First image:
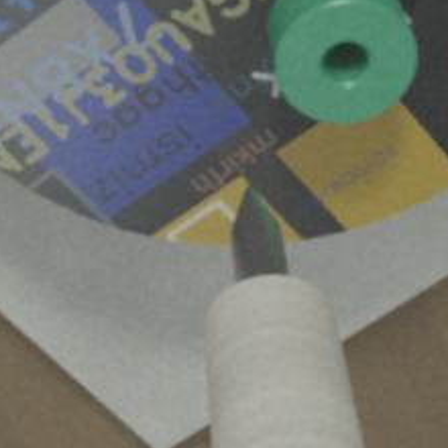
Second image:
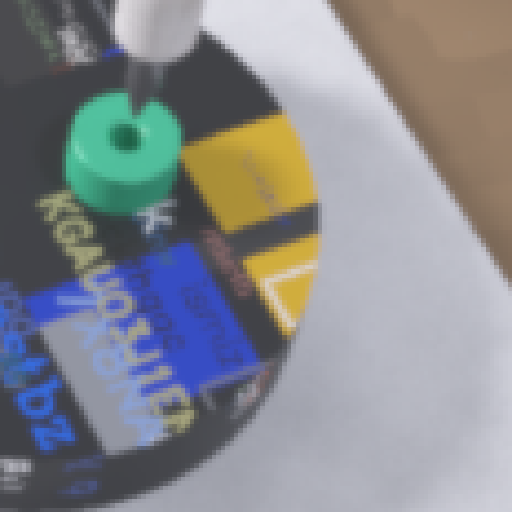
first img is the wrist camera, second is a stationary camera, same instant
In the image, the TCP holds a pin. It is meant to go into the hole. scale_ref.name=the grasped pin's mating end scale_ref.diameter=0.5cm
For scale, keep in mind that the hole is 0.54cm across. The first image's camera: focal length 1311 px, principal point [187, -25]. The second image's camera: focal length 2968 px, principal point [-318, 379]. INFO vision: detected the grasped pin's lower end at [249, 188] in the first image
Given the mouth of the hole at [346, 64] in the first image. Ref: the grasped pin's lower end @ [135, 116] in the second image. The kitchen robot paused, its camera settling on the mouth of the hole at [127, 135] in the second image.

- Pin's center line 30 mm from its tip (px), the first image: [281, 408]
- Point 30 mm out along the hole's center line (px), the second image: [155, 14]
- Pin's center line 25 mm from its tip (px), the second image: [160, 8]
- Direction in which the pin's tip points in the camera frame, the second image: [-0.01, 0.51, 0.86]
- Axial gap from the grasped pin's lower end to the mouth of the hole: 2.31 cm
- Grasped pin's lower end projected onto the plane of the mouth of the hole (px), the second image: [113, 206]
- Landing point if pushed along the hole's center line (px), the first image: [232, 72]

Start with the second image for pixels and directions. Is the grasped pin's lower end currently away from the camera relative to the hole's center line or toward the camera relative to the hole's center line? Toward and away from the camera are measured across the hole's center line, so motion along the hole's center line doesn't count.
Toward

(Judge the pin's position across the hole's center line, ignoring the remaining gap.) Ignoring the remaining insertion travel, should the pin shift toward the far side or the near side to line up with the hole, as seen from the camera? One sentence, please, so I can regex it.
It should shift toward the far side.

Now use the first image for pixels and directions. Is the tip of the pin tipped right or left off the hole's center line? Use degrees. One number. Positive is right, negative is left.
0
